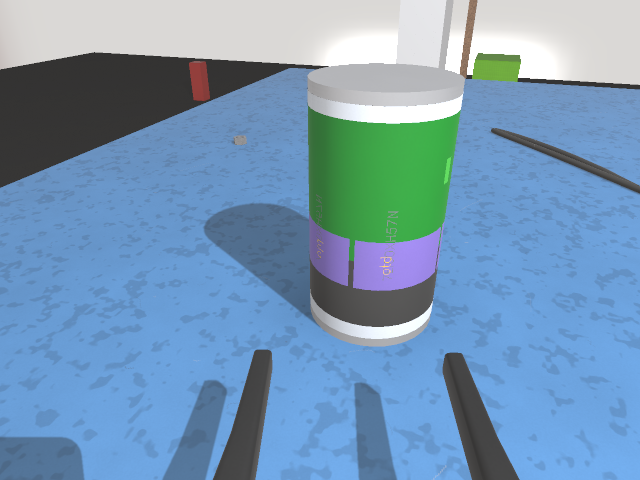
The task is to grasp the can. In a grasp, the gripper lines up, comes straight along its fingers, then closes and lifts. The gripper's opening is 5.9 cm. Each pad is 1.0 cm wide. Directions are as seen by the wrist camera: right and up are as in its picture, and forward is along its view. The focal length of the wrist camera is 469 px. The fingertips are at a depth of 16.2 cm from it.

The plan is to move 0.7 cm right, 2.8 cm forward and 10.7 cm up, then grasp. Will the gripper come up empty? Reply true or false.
true

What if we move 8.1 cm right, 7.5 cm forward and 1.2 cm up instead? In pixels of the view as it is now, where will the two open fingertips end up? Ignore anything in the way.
(448, 297) and (566, 299)
